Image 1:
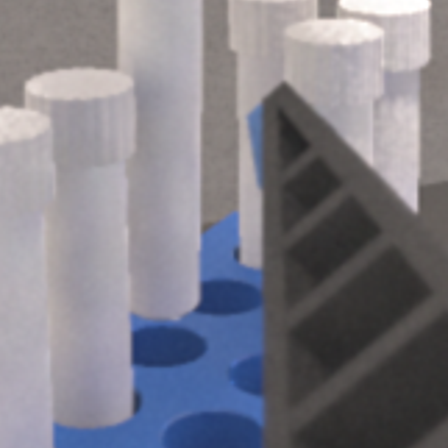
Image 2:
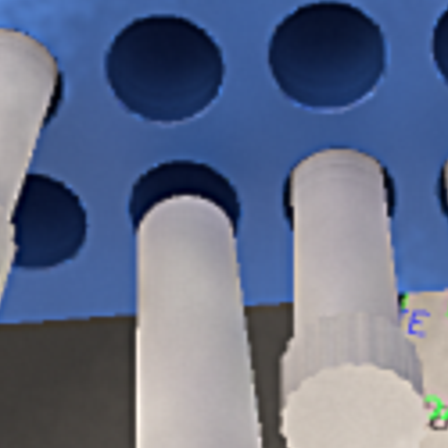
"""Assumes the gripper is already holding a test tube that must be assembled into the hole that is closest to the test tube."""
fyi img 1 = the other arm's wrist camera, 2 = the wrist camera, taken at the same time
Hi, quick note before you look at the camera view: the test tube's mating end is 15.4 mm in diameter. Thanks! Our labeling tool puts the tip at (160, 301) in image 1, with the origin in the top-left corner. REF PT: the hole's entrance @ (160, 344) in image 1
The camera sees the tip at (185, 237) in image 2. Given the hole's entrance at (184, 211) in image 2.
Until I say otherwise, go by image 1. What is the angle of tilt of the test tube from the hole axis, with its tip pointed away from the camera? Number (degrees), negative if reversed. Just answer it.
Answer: 7
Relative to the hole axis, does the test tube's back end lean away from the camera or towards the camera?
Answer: towards
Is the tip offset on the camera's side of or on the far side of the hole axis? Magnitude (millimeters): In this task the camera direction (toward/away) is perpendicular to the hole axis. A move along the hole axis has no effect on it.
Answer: camera's side, 1.0 mm
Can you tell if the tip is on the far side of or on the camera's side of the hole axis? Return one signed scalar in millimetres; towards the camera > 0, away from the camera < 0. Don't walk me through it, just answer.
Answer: 1.0
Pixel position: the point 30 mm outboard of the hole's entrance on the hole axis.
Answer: (157, 202)
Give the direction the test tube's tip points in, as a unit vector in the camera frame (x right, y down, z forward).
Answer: [0.00, 0.94, 0.34]
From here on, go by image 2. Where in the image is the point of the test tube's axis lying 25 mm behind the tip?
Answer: (190, 308)
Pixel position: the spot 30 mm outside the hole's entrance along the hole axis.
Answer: (172, 308)
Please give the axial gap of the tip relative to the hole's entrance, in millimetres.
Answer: 9.7 mm
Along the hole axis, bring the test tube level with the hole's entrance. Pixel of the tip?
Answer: (188, 208)
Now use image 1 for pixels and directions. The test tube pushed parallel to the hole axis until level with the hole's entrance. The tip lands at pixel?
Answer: (161, 346)
